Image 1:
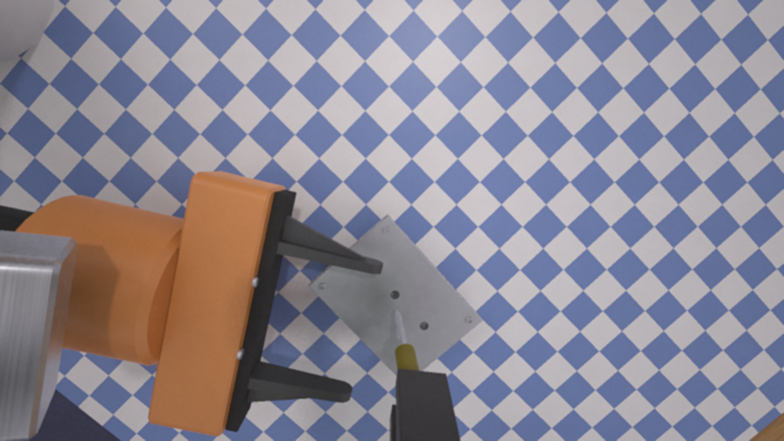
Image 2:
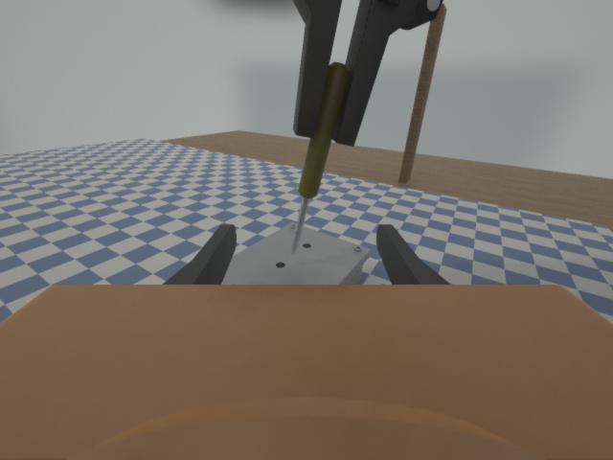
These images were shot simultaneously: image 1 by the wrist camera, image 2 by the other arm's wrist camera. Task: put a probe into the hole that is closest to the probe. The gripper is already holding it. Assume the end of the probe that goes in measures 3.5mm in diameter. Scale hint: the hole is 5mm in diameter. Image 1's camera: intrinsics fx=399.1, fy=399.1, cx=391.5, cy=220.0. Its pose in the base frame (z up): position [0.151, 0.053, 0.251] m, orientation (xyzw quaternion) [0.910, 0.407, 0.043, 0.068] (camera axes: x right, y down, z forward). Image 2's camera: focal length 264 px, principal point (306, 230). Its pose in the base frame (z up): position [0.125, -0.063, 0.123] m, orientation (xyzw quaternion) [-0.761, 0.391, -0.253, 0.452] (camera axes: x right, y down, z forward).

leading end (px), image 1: (396, 309)
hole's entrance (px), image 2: (280, 265)
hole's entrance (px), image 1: (395, 294)
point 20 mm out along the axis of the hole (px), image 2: (279, 230)
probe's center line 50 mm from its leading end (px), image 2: (316, 155)
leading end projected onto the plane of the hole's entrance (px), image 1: (396, 305)
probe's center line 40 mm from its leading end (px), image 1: (407, 363)
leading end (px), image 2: (292, 254)
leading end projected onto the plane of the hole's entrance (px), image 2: (292, 262)

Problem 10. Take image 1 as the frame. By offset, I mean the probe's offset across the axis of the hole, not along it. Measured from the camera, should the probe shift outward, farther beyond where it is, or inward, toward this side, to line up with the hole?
Inward

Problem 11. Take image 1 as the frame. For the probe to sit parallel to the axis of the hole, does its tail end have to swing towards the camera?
yes

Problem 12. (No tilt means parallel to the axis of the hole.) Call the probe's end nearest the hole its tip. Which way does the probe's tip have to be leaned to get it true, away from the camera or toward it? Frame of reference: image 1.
Away

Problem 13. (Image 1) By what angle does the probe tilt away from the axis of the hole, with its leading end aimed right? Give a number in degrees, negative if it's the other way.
-3

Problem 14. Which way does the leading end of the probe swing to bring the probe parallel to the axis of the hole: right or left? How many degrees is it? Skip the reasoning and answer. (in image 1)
right, 3°
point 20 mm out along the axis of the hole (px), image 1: (396, 308)

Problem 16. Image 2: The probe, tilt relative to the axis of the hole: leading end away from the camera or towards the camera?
towards

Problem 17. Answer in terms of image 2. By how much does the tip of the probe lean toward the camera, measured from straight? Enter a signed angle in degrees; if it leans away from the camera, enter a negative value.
7°
